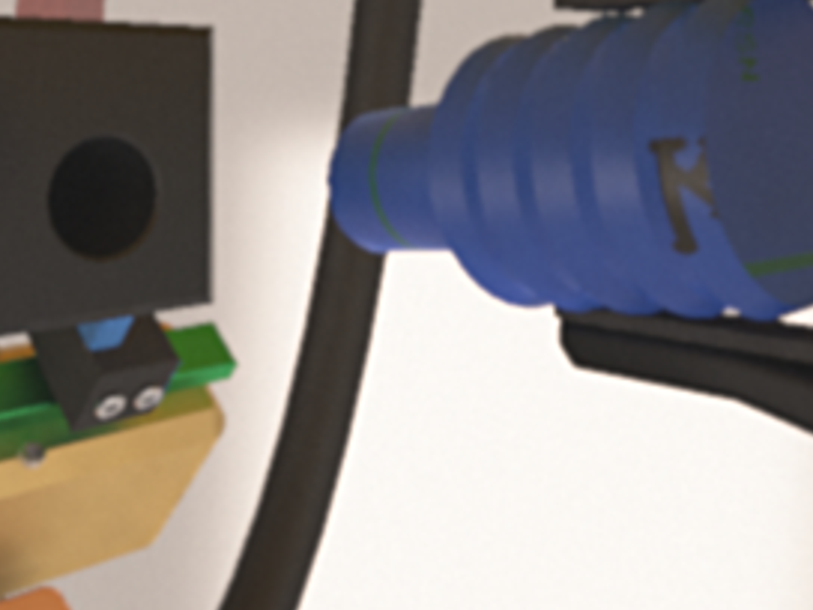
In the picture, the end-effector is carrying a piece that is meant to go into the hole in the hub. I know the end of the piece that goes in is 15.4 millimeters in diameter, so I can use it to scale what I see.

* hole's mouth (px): (106, 197)
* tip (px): (380, 181)
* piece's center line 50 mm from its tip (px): (781, 149)
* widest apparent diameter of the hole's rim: 123 px
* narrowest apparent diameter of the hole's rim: 107 px
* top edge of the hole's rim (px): (114, 136)
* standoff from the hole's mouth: 54 mm
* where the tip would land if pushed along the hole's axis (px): (117, 161)

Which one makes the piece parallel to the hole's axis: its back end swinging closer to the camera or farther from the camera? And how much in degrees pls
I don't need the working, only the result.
farther, 6°

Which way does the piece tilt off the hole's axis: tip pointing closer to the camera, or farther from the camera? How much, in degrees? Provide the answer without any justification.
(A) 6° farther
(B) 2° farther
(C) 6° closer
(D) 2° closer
A

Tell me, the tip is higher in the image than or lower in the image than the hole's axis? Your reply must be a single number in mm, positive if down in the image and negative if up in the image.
-5

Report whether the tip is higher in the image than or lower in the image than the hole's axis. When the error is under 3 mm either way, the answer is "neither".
higher

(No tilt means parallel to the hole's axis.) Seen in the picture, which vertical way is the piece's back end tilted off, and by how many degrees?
Up, 5°

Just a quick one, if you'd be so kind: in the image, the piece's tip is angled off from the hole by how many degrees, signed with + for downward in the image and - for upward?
+5°
